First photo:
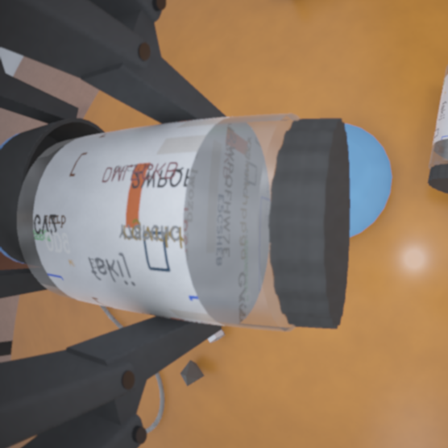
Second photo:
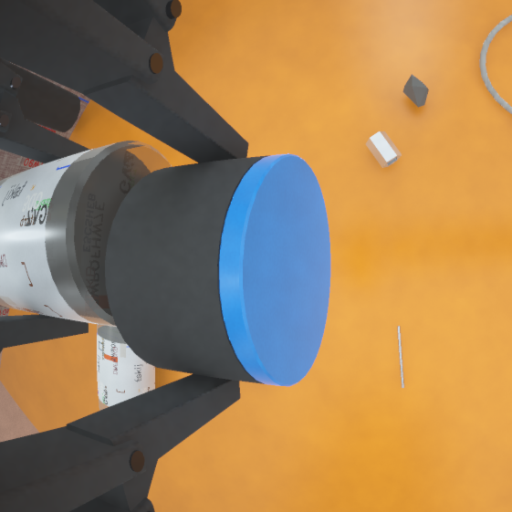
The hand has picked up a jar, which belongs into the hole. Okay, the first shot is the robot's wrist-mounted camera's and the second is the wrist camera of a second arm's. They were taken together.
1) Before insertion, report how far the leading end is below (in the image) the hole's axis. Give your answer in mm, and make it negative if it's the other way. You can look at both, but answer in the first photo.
10.4
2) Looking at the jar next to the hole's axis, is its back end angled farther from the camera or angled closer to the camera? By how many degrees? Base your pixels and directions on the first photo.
0°
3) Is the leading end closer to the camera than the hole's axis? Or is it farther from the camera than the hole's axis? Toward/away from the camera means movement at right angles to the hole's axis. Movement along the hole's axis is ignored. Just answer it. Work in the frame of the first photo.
Closer
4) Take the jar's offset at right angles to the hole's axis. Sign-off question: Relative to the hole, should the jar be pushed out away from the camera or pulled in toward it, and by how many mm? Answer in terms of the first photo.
Out away from the camera, 11.1 mm
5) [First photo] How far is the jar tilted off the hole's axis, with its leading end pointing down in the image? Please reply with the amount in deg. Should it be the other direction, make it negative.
0
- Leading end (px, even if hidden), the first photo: [74, 218]
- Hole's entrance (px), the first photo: [79, 194]
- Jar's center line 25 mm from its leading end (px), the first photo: [110, 219]
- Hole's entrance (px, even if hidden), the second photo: [176, 268]
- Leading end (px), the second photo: [140, 233]
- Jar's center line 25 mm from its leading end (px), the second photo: [99, 236]
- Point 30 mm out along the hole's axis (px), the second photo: [123, 267]
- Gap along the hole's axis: 10.3 mm
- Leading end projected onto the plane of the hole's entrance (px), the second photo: [160, 232]
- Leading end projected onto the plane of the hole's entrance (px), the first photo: [61, 218]
